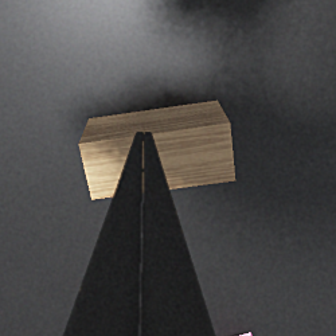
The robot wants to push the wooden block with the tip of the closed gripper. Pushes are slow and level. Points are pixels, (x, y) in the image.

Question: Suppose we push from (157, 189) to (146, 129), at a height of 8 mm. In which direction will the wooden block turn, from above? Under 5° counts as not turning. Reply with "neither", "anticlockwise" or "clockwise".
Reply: clockwise
